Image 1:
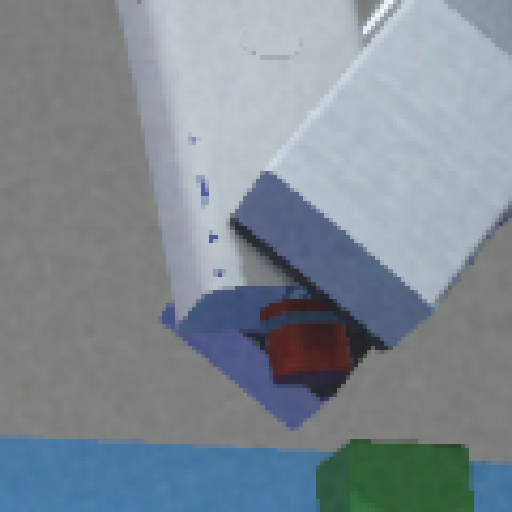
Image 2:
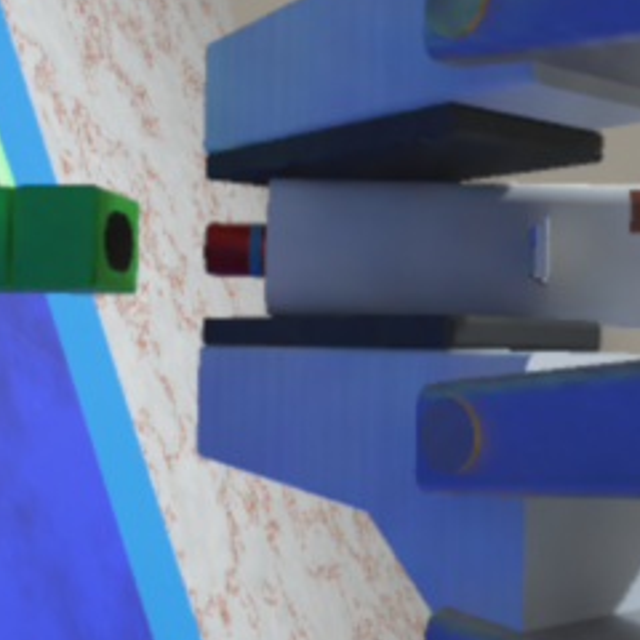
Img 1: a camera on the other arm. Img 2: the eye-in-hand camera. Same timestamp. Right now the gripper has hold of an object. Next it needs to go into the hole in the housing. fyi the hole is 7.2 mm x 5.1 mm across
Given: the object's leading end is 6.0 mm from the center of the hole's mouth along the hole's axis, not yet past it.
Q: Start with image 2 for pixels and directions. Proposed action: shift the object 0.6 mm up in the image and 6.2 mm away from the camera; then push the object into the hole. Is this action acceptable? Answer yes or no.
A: No. That move goes the wrong way. Swing the object's tail end 6° towards the camera, pivoting on its tip. Roll it 2° clockwise, as seen from its tail end. Shift the object 0.6 mm up in the image and 6.2 mm towards the camera. Then slide it straight in.
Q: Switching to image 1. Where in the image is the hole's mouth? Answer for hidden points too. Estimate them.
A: (390, 453)
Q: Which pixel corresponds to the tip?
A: (313, 378)
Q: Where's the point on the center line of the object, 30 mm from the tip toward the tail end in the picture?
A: (246, 46)
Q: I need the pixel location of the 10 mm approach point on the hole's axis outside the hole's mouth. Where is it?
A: (381, 334)
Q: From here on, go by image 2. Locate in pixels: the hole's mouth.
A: (119, 242)
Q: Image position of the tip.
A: (209, 249)
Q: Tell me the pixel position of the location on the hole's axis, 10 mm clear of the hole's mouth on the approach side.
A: (237, 242)
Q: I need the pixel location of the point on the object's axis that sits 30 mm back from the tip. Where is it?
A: (566, 259)
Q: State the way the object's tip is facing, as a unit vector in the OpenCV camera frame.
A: [-0.99, -0.03, 0.13]
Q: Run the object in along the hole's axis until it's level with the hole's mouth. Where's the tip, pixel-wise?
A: (143, 249)
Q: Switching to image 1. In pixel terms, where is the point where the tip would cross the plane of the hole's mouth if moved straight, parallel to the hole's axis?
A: (318, 450)
